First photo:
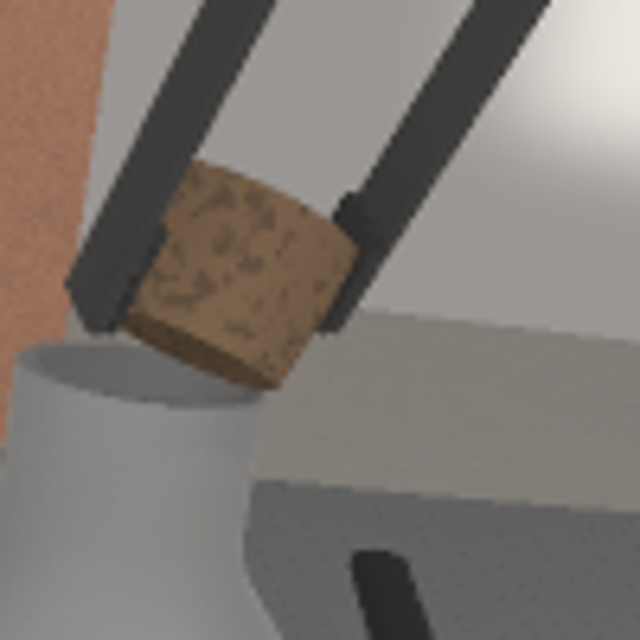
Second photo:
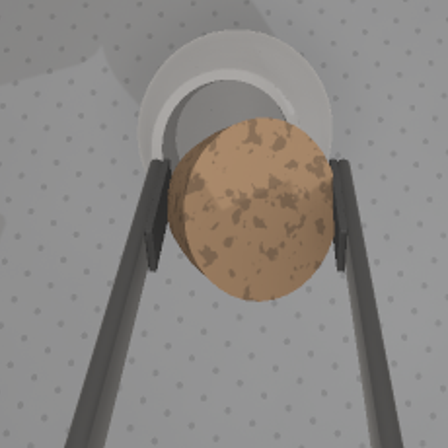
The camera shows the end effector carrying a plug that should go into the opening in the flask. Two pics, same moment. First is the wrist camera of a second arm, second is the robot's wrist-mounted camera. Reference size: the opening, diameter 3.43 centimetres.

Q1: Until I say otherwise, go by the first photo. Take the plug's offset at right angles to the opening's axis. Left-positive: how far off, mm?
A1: -6.6 mm

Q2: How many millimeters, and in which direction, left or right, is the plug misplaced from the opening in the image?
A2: 6.6 mm, right

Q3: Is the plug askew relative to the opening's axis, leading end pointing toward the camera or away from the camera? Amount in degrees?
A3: 21 deg toward

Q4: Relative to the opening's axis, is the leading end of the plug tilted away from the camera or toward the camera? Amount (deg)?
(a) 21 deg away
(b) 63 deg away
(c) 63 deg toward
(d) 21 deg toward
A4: d

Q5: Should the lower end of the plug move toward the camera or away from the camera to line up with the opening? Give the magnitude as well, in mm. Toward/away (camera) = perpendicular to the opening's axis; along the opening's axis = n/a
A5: 10.0 mm away
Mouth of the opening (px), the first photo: (141, 371)
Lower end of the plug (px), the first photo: (187, 349)
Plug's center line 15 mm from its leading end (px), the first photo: (227, 262)
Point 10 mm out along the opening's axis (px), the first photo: (150, 310)
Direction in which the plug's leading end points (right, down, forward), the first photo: [-0.40, 0.88, -0.26]
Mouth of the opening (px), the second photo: (226, 145)
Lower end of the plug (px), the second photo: (224, 198)
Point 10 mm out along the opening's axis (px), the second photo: (224, 150)
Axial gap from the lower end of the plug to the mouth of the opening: 6.8 mm
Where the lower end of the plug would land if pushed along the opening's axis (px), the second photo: (226, 193)
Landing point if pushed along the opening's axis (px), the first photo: (181, 392)

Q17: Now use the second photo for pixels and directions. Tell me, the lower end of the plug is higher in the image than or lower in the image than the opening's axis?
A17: Lower

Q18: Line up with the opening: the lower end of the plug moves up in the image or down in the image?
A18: Up
